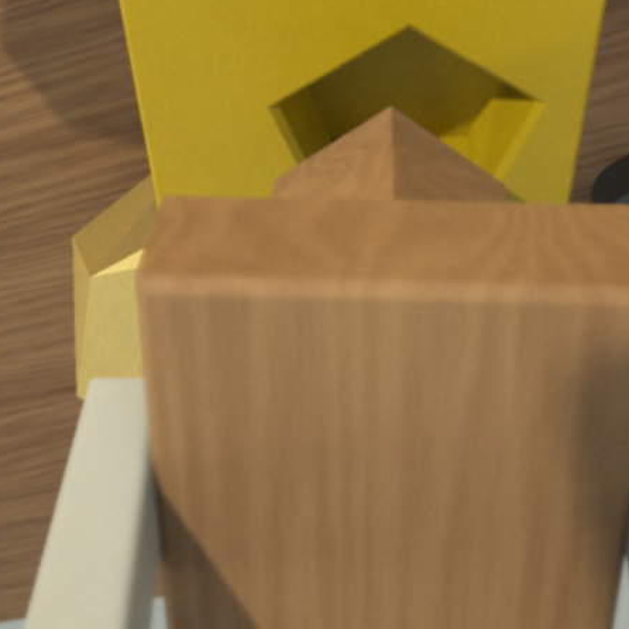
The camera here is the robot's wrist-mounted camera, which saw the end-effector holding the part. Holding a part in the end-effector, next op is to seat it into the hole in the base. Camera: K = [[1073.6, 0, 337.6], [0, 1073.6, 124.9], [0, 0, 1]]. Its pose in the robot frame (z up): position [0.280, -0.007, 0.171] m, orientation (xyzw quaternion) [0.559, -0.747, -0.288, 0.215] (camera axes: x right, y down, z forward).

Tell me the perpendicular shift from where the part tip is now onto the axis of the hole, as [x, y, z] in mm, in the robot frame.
[4.2, -3.7, 0.0]
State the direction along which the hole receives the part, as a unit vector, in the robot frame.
[0.00, 0.00, -1.00]
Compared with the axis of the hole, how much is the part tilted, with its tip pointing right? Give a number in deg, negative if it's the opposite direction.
1
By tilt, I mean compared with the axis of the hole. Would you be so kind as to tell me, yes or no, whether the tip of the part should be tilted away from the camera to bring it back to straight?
No
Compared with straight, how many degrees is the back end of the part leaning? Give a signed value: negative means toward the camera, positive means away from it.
-17°
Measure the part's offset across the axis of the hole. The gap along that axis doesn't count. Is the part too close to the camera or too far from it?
Too far
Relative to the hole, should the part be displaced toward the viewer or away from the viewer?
Toward the viewer
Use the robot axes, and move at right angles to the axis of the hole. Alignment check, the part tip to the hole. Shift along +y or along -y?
-y
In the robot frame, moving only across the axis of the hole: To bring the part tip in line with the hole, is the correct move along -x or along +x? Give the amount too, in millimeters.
4.2 mm +x
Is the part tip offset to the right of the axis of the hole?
No
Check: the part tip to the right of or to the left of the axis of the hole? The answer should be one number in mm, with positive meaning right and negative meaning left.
-2.8
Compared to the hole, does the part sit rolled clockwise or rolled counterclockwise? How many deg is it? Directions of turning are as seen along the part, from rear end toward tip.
1° clockwise
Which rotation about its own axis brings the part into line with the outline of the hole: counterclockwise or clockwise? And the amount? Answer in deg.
1° counterclockwise
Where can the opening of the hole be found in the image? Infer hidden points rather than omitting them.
[405, 138]
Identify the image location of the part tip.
[388, 214]
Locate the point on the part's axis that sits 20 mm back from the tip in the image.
[389, 307]
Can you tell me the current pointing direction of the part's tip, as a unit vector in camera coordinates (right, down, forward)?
[0.03, -0.43, 0.90]
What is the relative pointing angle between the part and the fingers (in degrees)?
22
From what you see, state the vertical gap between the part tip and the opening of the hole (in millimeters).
8.5
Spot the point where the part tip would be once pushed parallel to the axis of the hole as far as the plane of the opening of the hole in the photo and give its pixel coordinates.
[385, 167]
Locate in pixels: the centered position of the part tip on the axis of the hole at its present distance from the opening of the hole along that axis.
[408, 185]
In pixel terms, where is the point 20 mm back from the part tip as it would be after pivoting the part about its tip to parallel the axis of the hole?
[394, 345]
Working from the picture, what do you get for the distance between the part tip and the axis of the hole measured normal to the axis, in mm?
5.6
